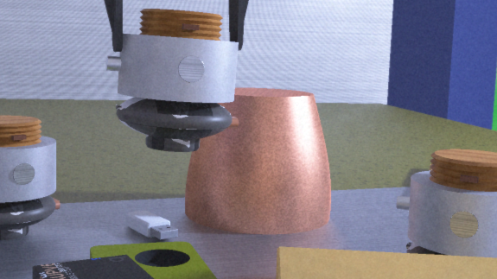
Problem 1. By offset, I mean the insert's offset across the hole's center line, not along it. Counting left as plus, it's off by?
-4 mm
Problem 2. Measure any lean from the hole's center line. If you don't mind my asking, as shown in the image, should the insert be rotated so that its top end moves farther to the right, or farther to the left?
Its top end should move 2° farther to the left.
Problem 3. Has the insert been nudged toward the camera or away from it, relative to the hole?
Away from it
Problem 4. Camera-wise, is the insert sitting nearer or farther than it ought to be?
farther
